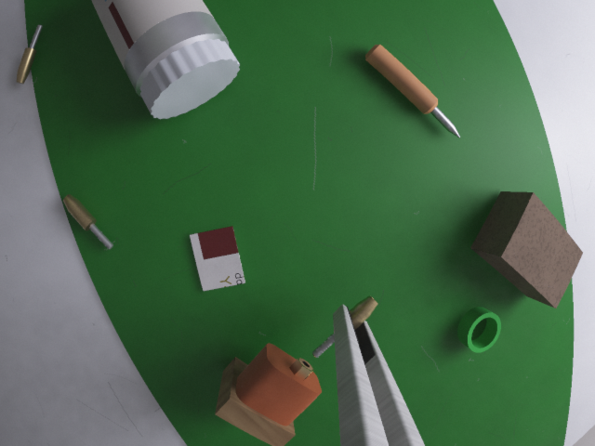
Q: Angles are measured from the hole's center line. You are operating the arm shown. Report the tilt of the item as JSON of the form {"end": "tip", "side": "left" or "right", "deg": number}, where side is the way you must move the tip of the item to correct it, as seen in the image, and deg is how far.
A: {"end": "tip", "side": "right", "deg": 6}
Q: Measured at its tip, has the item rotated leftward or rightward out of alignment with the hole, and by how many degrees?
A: Leftward, 6°
